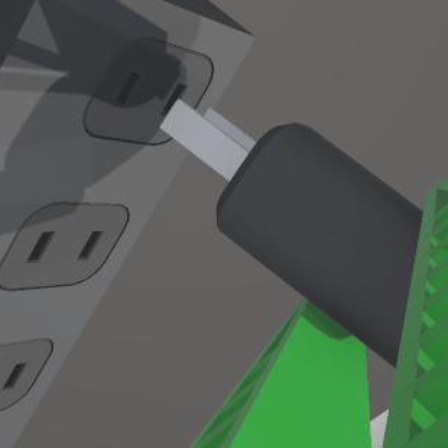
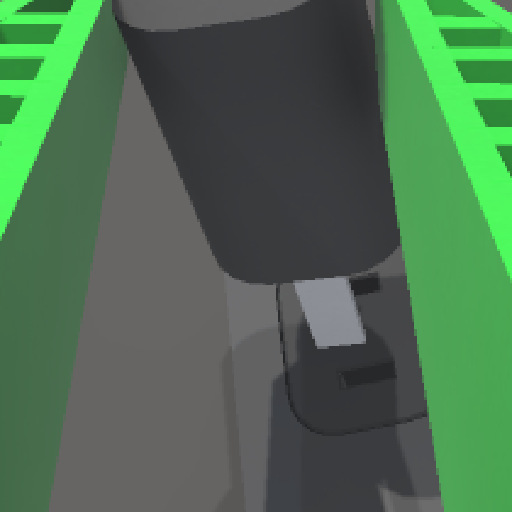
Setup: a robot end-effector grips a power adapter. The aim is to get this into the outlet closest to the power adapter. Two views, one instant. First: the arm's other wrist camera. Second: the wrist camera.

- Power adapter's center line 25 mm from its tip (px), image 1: [286, 193]
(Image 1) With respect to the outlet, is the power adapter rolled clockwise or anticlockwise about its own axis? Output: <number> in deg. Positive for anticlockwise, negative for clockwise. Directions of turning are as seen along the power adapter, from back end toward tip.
-5.7
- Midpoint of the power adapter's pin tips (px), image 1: [185, 116]
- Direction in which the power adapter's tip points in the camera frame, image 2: [0.22, 0.76, 0.62]
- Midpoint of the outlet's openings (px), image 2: [359, 329]
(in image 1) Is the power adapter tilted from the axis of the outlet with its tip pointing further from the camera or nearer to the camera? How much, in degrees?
10.1 degrees nearer
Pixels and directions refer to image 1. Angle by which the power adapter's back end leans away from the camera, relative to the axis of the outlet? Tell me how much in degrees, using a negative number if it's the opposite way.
10.1
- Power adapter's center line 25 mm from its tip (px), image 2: [301, 178]
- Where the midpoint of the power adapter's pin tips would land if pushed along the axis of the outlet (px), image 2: [352, 327]
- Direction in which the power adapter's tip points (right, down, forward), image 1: [-0.79, -0.60, 0.12]
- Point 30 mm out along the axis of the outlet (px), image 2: [318, 226]
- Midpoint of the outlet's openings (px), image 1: [152, 95]
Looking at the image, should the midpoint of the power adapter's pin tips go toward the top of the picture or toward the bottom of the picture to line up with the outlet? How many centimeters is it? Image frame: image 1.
0.11 cm down
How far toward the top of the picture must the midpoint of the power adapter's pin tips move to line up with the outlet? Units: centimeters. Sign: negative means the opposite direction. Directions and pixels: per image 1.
-0.11
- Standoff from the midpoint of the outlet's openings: 0.87 cm
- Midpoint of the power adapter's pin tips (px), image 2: [341, 300]
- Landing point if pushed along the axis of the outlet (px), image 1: [156, 91]
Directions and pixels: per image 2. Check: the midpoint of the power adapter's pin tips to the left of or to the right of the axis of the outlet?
Left
